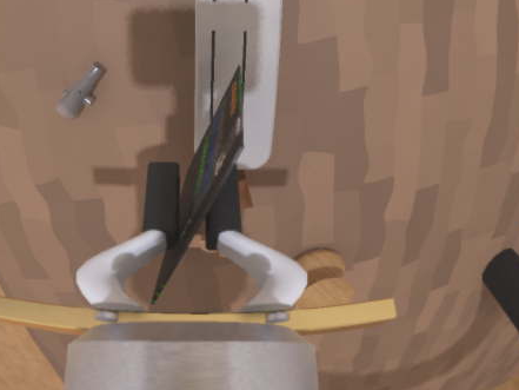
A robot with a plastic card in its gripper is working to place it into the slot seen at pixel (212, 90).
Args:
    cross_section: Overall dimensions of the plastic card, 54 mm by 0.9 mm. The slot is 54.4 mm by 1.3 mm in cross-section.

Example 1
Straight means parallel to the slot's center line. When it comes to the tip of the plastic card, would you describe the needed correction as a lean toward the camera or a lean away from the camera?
Toward
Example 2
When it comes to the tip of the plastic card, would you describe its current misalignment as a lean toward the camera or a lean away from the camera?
Away
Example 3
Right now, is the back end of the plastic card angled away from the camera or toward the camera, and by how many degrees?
Toward the camera, 2 degrees
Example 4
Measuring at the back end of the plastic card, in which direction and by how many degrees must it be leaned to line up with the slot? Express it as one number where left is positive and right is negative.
-6°
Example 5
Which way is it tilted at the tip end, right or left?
right
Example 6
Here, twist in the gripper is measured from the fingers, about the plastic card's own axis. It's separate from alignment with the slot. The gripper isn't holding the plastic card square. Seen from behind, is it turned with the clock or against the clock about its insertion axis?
It's turned with the clock.
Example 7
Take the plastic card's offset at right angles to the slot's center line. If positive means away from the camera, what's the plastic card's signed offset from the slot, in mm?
+11.0 mm
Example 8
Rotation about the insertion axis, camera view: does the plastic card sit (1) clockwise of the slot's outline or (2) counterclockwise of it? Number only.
1
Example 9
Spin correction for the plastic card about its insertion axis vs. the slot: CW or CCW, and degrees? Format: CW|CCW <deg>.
CCW 23
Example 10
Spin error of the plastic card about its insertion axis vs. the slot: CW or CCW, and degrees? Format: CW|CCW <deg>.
CW 23
